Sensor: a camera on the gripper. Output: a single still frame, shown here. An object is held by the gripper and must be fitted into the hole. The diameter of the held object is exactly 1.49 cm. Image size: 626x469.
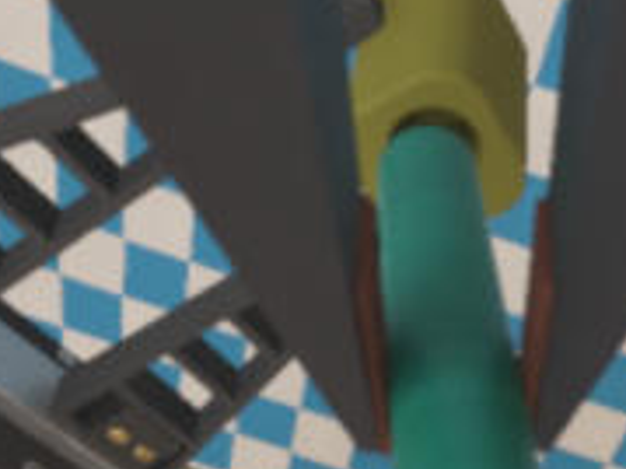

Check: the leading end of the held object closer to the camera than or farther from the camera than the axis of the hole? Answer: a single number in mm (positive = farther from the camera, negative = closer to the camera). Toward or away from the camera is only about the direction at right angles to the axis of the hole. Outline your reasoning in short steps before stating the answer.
Leading end at (427, 176), hole at (434, 152)
Gap along the axis ≈ 11.9 mm
Pushed straight in, it lands at (432, 128)
Its miss has a component of 23.0 px closer to the camera
Scale that way ≈ 5.75 px/mm
Offset = 23.0 / 5.75 = 4.0 mm
Answer: -4.0
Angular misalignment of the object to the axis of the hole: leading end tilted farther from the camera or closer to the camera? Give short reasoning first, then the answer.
If it were straight, the object would be seen about 36° from end-on
It's seen about 27° from end-on
Its rear end leans 36 - 27 = 9° closer to the camera, so its leading end points farther from the camera
Answer: farther
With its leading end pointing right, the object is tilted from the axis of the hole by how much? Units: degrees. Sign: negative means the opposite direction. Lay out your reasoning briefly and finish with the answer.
Leading end at (427, 176)
50 mm back along its center line: (455, 389)
If it were straight, that would be at (399, 438)
The difference has a component of 49.5 px right
At about 8.62 px/mm, that's 49.5 / 8.62 = 5.7 mm
Its rear end leans asin(5.7 / 50) = 7° that way, so its leading end points left
Answer: -7
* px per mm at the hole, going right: 6.3
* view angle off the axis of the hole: 34°
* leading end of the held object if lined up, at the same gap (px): (429, 200)
